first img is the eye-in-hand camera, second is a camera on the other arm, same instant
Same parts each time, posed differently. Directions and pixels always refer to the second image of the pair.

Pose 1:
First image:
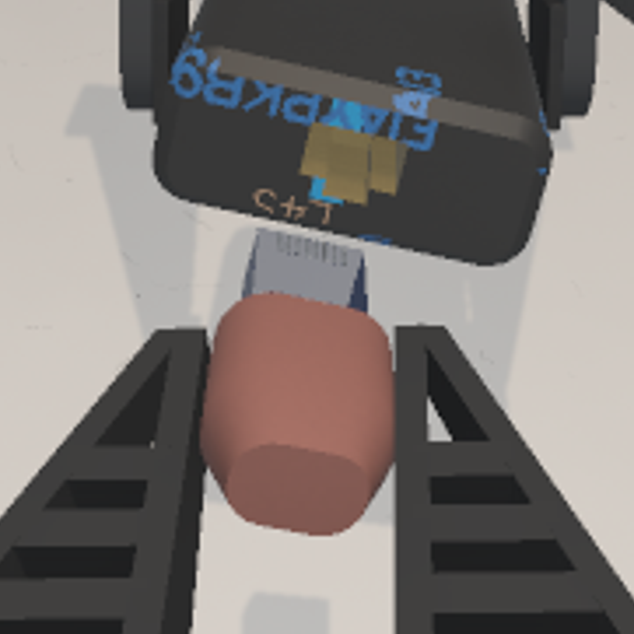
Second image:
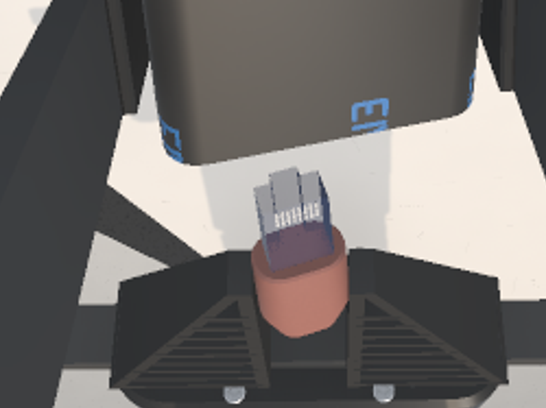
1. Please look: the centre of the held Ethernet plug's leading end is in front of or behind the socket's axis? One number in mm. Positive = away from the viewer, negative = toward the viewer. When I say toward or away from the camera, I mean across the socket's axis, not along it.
2.3
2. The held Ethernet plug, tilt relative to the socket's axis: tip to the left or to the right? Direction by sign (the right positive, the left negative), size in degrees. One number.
-4
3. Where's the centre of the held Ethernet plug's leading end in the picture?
[290, 191]
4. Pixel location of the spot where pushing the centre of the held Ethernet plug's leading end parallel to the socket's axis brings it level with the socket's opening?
[287, 100]

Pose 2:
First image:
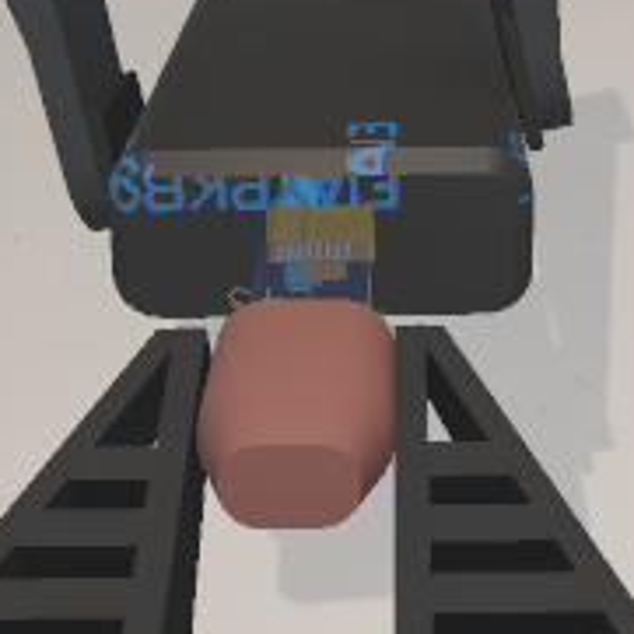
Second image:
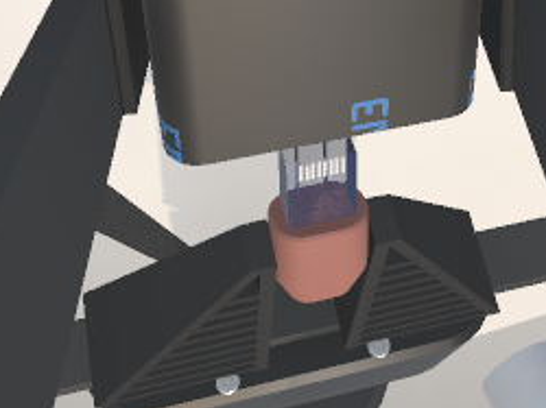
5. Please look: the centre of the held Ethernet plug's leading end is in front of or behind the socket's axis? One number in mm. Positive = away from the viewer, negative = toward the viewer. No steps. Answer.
0.0
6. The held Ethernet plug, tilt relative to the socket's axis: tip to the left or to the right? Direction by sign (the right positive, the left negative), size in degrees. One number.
0
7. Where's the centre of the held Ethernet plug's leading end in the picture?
[316, 144]
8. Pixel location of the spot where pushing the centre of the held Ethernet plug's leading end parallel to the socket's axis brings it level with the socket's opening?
[316, 109]

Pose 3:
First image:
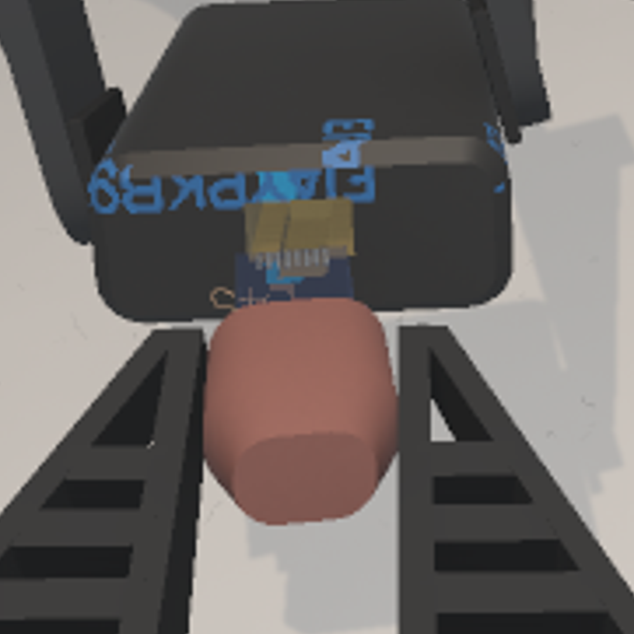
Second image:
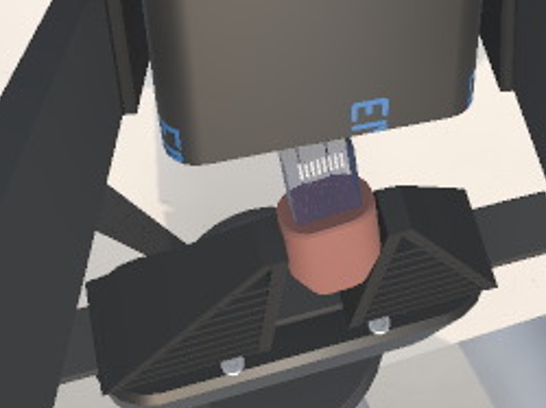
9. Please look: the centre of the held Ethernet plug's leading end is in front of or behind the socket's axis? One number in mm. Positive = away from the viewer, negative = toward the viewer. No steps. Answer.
1.4
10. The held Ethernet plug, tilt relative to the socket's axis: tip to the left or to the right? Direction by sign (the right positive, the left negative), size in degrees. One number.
-6
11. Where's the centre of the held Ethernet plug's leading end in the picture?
[314, 142]
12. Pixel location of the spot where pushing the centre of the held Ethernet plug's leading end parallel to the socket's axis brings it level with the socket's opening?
[313, 103]

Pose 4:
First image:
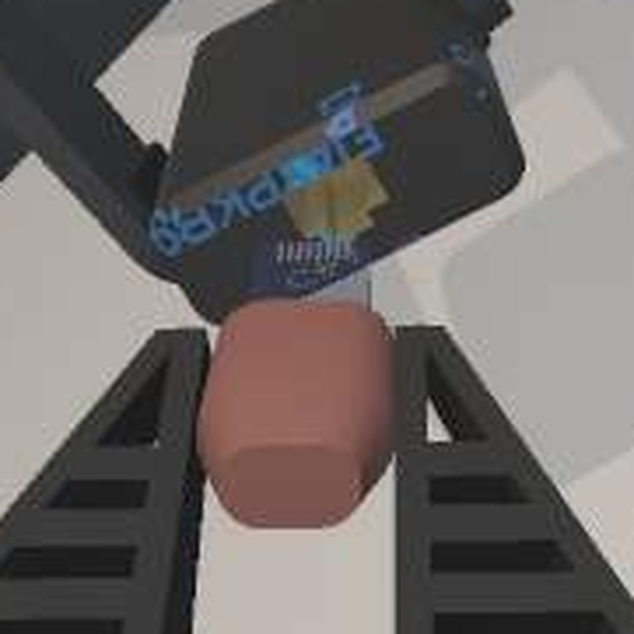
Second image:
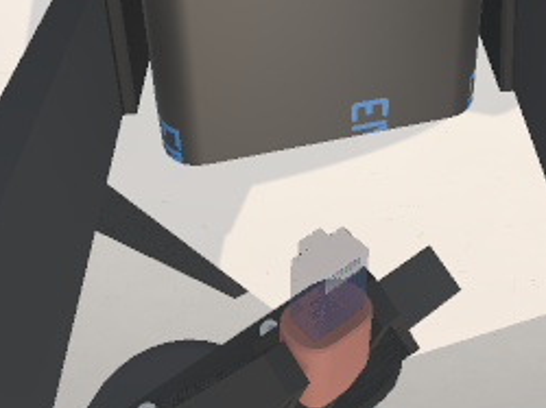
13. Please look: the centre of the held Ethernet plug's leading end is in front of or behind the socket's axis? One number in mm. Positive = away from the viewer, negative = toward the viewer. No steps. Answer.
-5.8
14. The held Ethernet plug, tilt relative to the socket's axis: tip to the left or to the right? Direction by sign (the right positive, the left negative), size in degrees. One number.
3
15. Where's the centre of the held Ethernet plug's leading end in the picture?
[330, 253]
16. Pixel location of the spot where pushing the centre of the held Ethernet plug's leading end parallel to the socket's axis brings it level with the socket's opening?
[329, 135]
